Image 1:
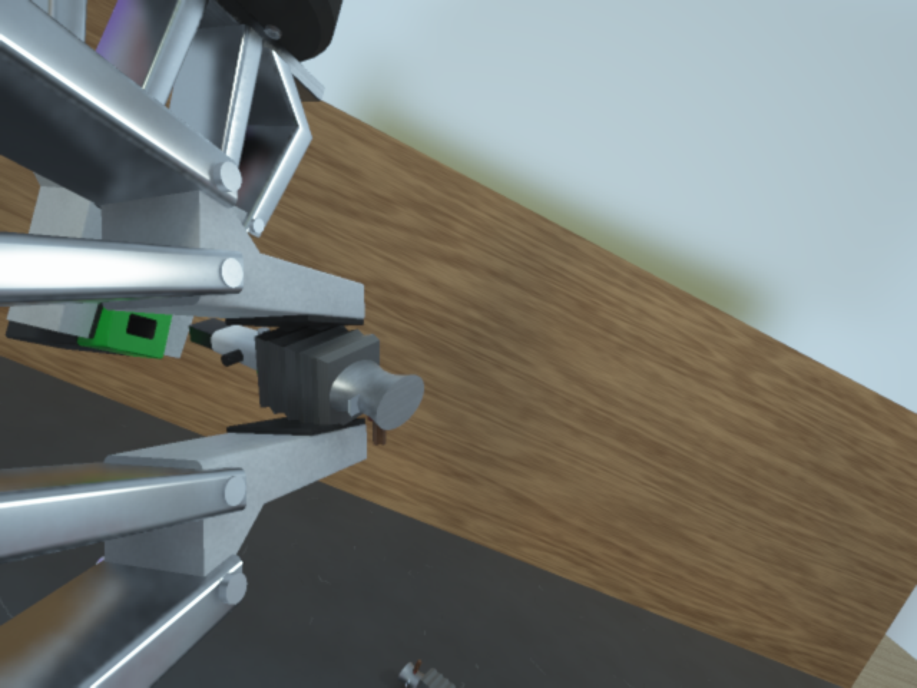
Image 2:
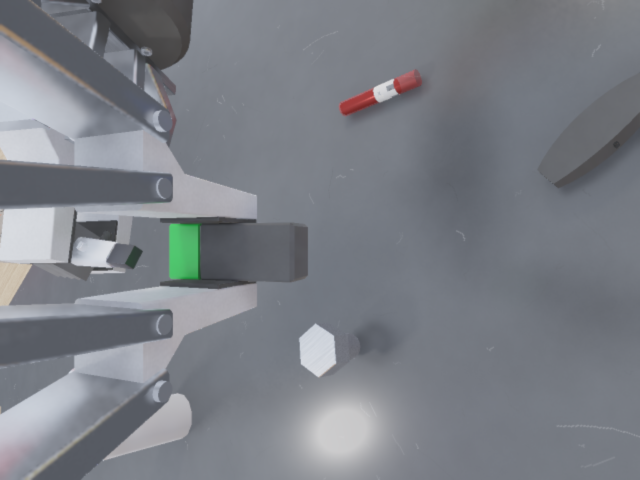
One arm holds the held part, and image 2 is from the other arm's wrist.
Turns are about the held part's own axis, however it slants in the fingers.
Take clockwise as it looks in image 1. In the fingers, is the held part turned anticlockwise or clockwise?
anticlockwise
